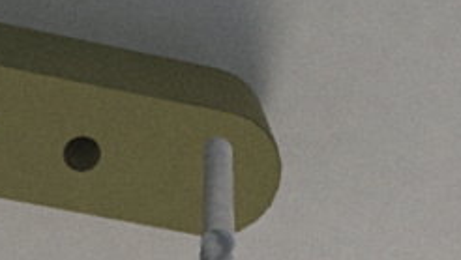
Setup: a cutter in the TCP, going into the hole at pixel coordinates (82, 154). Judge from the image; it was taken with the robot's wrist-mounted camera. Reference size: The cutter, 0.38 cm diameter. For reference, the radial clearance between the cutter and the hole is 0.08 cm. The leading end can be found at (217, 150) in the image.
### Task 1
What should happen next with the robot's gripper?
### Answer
Tilt the cutter's back end 5.9° right, pivoting on its leading end. Shift the cutter 18.1 mm left and 5.6 mm to the far side. Then slide it straight in.
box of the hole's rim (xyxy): [62, 136, 101, 171]
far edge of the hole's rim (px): (84, 171)
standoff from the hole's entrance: 18.3 mm
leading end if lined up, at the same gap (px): (81, 210)
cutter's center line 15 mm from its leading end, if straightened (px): (230, 200)
